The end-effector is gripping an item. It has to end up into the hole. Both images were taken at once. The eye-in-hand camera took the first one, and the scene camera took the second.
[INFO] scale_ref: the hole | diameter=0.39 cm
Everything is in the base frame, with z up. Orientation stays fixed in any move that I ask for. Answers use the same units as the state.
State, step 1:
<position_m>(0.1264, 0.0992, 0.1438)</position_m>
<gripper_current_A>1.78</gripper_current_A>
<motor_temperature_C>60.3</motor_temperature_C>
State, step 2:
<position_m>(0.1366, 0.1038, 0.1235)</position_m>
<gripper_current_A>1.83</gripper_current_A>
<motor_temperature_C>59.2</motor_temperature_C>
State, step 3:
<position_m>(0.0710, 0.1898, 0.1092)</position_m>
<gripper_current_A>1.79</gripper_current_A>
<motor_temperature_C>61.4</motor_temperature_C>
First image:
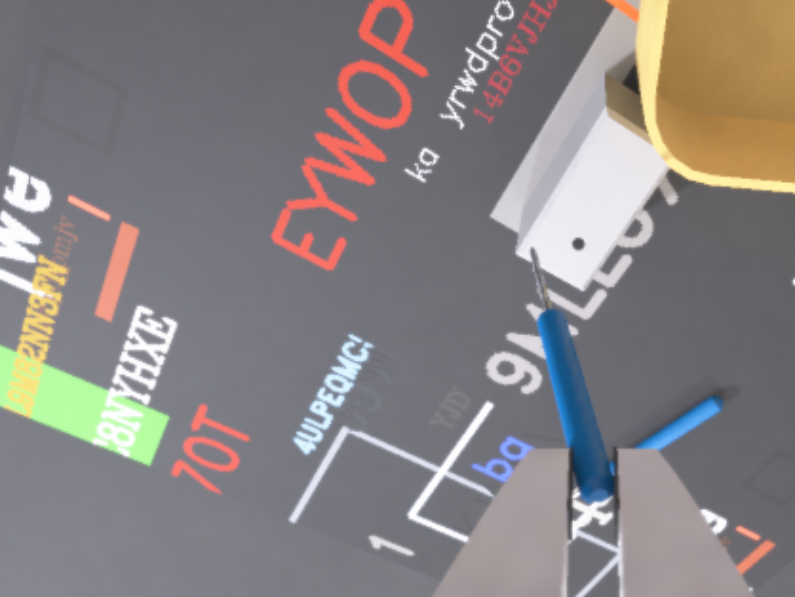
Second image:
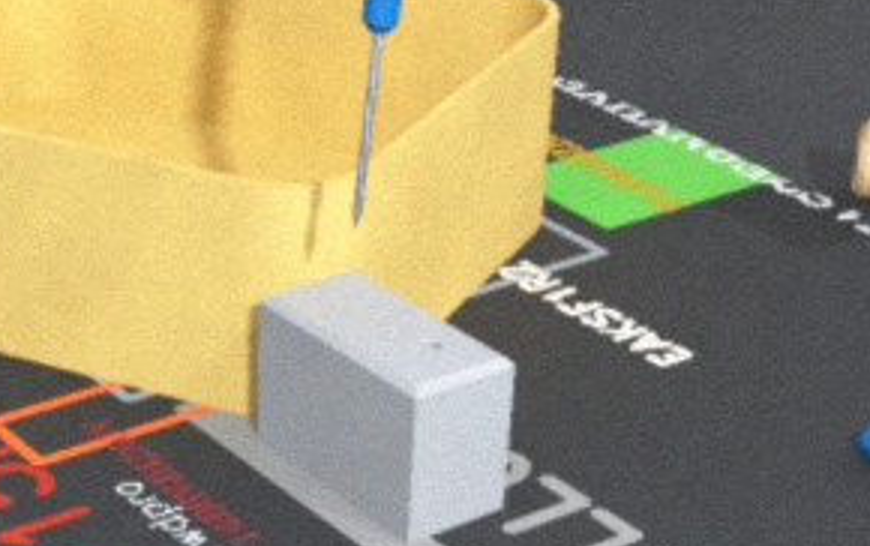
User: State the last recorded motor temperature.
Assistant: 61.4 C
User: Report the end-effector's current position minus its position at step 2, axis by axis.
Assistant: (-0.0656, 0.0860, -0.0143)
